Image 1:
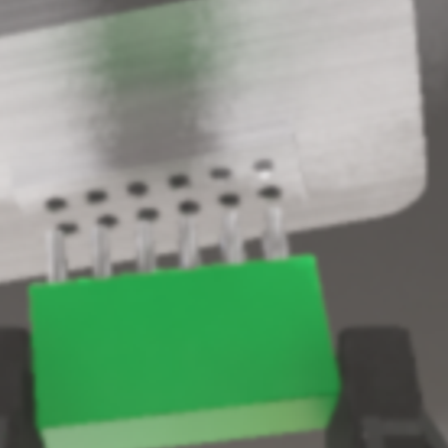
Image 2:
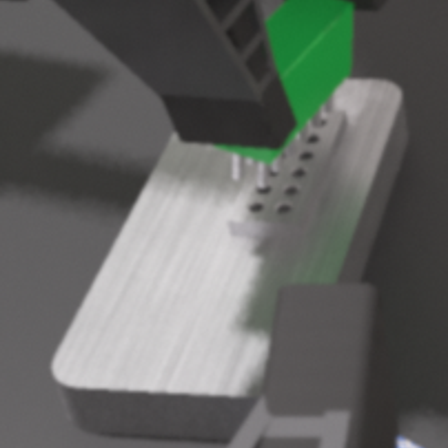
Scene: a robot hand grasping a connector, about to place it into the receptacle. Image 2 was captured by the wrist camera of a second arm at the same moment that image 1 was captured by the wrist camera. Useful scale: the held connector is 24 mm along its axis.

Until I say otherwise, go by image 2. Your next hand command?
Tilt the connector's back end 10 degrees left, pivoting on its leading end. Twist it 12 degrees counterclockwise, as seen from its back end. Then slide it straight in.
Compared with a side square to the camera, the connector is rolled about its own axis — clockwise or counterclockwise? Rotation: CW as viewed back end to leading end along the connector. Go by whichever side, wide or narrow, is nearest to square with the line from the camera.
Clockwise
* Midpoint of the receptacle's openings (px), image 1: [163, 199]
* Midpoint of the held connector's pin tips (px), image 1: [164, 233]
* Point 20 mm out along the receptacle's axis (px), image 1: [171, 343]
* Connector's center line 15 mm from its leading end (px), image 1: [180, 352]
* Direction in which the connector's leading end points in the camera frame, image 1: [-0.13, -0.85, 0.51]
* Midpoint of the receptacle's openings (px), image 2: [288, 163]
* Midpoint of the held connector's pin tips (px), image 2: [284, 142]
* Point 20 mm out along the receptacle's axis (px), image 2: [270, 76]
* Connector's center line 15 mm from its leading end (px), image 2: [285, 76]
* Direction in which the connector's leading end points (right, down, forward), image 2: [-0.11, 0.82, 0.56]
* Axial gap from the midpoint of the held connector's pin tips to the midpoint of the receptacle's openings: 5.0 mm
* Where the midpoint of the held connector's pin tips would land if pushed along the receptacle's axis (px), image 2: [288, 163]
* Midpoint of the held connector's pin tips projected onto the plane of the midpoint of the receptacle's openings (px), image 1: [162, 199]
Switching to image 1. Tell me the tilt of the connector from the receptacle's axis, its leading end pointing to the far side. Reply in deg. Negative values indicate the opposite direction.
-9
